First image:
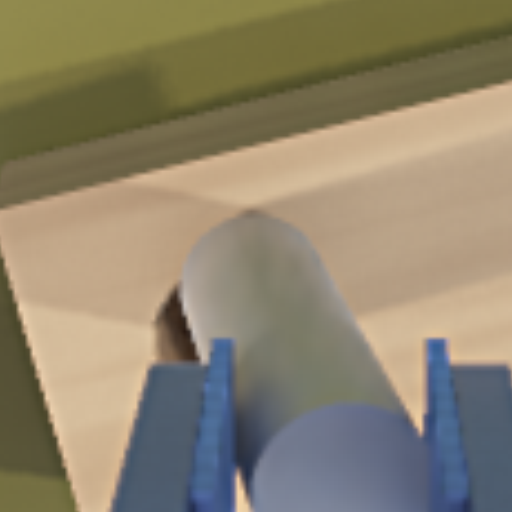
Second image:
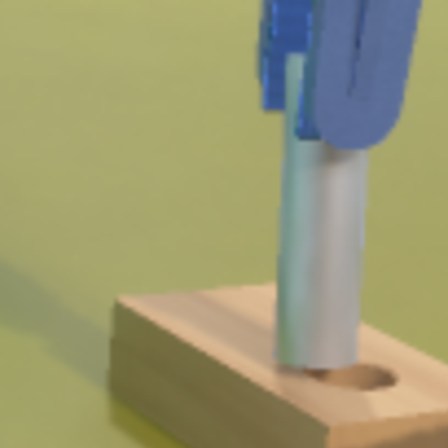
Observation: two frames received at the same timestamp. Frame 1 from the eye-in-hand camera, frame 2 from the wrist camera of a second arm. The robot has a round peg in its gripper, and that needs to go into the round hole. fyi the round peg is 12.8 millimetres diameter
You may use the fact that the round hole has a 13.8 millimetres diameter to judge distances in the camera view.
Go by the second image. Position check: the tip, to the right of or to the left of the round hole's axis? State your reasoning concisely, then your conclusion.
Tip at [314, 358], round hole at [351, 373]
Gap along the axis ≈ 2.0 mm
Pushed straight in, it lands at [313, 371]
Its miss has a component of 38.4 px to the left
Scale that way ≈ 6.59 px/mm
Offset = 38.4 / 6.59 = 5.8 mm
=> Left
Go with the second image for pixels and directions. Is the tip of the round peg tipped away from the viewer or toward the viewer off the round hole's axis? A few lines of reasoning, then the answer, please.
If it were straight, the round peg would be seen about 72° from end-on
It's seen about 77° from end-on
Its back end leans 77 - 72 = 5° away from the viewer, so its tip points toward the viewer
=> Toward
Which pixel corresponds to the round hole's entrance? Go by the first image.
[234, 337]
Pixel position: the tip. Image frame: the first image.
[252, 284]
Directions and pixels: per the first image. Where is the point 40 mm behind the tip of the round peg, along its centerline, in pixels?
[329, 457]
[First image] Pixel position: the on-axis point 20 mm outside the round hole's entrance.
[241, 423]
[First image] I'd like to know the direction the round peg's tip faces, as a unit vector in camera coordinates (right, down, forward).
[-0.18, -0.26, 0.95]
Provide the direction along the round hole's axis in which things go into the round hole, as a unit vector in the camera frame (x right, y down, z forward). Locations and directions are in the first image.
[-0.08, -0.27, 0.96]
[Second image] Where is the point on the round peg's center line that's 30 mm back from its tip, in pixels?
[324, 163]
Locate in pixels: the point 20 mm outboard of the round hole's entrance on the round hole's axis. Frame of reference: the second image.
[366, 247]
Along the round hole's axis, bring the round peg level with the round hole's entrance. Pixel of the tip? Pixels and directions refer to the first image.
[251, 277]
